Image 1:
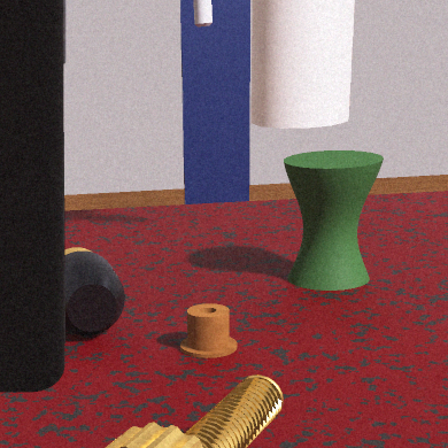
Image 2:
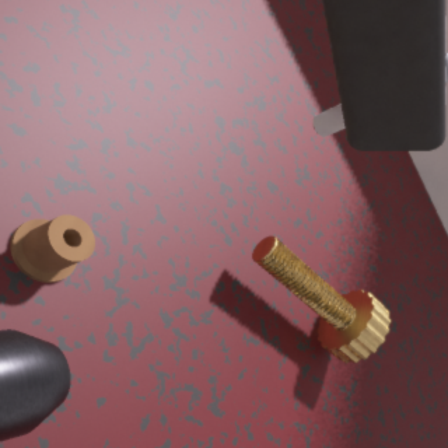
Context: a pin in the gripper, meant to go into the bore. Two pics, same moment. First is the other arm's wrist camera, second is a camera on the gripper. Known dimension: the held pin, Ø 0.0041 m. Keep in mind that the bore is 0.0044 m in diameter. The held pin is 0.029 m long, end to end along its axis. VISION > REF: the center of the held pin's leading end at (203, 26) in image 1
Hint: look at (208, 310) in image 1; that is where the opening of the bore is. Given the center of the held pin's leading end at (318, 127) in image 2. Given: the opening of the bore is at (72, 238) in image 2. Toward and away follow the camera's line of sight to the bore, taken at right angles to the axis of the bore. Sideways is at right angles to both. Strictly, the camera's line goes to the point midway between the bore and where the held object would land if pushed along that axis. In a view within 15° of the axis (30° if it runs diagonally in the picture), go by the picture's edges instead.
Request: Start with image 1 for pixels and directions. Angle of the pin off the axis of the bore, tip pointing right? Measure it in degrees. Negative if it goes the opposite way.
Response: 2.4
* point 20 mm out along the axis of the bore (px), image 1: (207, 234)
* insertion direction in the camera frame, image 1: [0.07, 0.92, 0.40]
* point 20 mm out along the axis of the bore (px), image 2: (132, 210)
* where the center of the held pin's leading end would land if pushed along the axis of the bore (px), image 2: (75, 239)
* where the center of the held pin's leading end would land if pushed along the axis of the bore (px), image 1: (207, 311)
